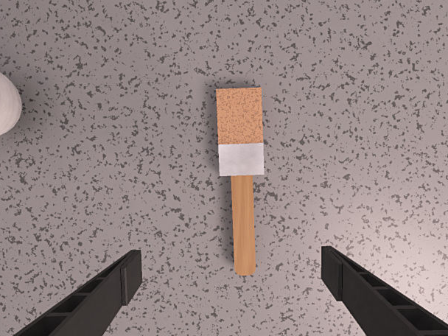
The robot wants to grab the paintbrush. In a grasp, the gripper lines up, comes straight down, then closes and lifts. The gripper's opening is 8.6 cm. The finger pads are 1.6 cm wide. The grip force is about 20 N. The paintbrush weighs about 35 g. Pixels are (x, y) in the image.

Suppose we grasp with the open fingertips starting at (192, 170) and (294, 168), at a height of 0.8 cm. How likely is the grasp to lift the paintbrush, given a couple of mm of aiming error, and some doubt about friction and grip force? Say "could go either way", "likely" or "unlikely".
likely
